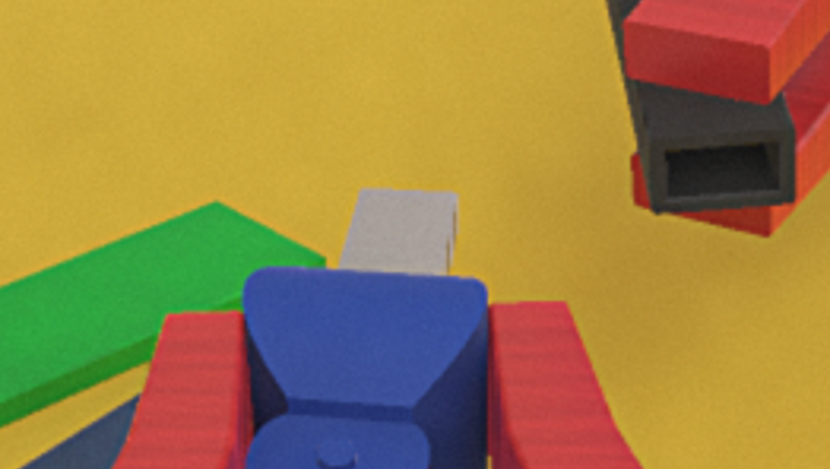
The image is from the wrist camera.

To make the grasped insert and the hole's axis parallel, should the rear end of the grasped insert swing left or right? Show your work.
Tip at x=409, y=207
30 mm back along its center line: x=368, y=377
If it were straight, that would be at x=412, y=379
The difference has a component of 43.4 px left
At about 10.52 px/mm, that's 43.4 / 10.52 = 4.1 mm
Its rear end leans asin(4.1 / 30) = 8° that way, so its tip points right
Final answer: right

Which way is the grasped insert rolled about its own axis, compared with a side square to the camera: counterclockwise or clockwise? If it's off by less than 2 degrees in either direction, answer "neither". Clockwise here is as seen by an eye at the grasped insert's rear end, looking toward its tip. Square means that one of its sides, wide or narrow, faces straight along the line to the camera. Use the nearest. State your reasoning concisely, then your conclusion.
Across its tip, its midline runs from x=364, y=204 to x=455, y=209
Square to the camera, that would run from x=365, y=196 to x=454, y=218
So it's rolled about 13° counterclockwise
Final answer: counterclockwise

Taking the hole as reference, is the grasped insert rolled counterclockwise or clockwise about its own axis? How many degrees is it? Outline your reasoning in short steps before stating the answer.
Across its tip, its midline runs from x=364, y=204 to x=455, y=209
Matched to the hole, that would run from x=364, y=207 to x=455, y=207
So it's rolled about 4° clockwise
Final answer: clockwise, 4 degrees

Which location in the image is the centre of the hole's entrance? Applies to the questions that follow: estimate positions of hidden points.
x=722, y=172

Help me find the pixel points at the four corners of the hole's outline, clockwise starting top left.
x=666, y=152, x=779, y=143, x=779, y=191, x=667, y=200

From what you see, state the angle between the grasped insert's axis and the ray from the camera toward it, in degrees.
34 degrees

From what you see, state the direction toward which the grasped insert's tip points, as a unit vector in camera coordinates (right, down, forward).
[0.20, -0.51, 0.84]

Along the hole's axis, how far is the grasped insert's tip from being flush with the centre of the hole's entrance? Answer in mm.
4.4 mm

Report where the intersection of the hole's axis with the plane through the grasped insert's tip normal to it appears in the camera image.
x=729, y=193

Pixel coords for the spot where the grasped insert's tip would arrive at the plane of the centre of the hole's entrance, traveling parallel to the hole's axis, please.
x=409, y=185
